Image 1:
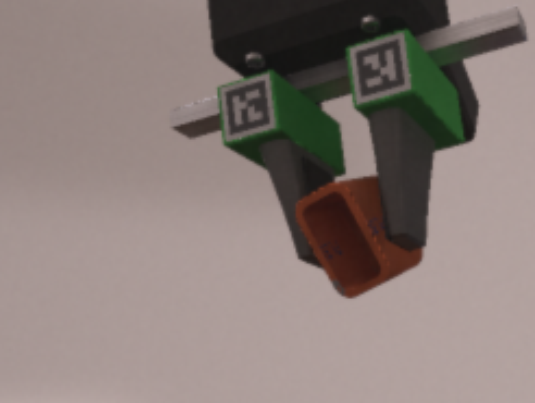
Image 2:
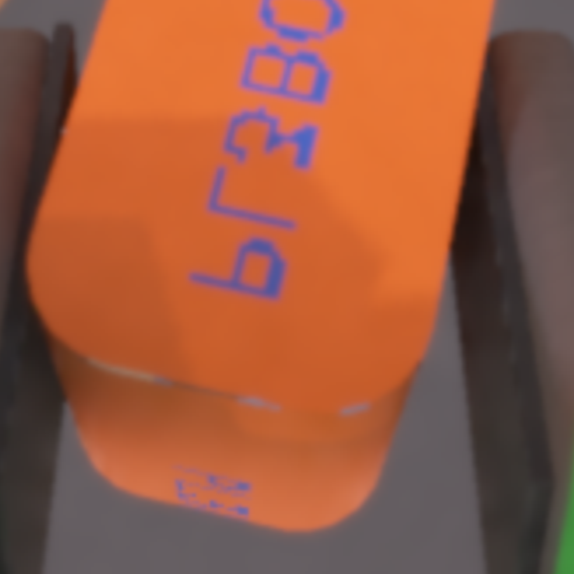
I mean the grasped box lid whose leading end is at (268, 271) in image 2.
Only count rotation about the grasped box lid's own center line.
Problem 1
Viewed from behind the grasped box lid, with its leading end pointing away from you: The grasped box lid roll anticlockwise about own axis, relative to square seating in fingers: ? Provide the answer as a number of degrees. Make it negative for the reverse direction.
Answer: -12.6
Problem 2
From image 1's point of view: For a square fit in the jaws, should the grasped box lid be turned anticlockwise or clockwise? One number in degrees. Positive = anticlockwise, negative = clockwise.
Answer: -12.6
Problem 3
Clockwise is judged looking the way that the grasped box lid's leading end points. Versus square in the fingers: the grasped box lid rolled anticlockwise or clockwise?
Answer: Clockwise
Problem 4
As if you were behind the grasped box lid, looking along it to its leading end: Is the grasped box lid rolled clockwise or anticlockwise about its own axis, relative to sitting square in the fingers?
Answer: Clockwise
